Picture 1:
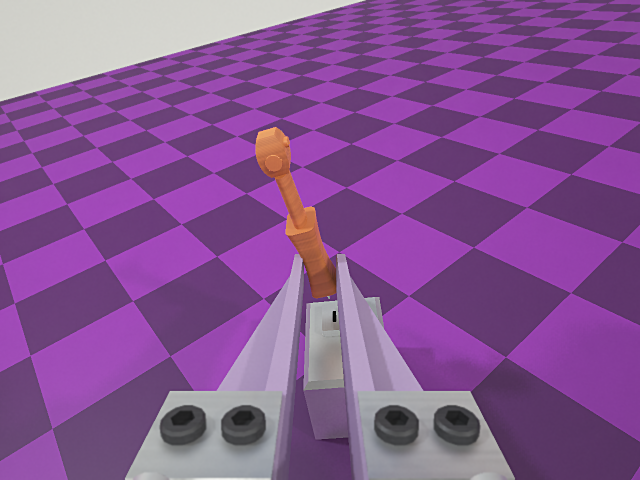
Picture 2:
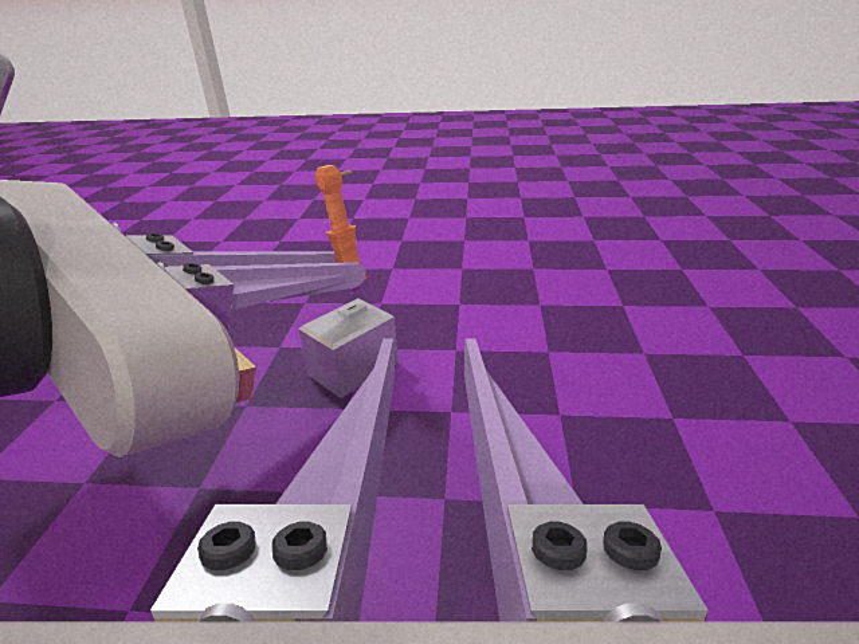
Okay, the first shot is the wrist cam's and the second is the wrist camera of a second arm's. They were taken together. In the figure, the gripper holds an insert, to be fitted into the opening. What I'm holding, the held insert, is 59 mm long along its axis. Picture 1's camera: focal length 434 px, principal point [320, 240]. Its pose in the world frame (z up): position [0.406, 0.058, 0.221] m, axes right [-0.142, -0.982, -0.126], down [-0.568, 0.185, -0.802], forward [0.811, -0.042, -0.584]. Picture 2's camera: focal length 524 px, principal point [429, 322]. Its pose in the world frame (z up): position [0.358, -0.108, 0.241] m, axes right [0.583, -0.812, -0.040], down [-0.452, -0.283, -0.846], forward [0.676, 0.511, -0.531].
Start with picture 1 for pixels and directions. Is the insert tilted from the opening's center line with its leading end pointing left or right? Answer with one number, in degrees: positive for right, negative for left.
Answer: 9.5
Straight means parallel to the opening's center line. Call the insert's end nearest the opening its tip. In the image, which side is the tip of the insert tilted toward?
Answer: Right
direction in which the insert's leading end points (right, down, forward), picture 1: [0.29, 0.78, 0.56]
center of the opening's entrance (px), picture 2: [352, 307]
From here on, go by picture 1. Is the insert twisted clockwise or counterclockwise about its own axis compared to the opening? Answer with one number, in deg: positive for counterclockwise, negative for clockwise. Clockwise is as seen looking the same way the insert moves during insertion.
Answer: 0.0
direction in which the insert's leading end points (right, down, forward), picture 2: [0.16, 0.89, 0.42]
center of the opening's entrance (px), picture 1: [334, 316]
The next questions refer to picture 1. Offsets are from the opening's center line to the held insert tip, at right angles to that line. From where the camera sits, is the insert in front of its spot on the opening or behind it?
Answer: behind
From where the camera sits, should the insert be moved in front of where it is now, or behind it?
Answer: in front
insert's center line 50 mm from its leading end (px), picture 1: [277, 163]
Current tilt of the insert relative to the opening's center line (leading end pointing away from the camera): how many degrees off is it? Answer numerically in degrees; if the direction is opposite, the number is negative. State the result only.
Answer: -1.0
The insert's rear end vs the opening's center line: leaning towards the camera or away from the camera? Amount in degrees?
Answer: away, 1.0 deg
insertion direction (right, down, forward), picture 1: [0.13, 0.80, 0.58]
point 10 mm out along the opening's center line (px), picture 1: [331, 294]
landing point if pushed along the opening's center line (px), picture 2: [357, 303]
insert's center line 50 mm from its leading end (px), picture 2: [330, 186]
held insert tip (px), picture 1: [329, 294]
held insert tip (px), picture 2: [355, 291]
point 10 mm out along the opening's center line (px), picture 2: [349, 289]
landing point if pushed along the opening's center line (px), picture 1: [331, 308]
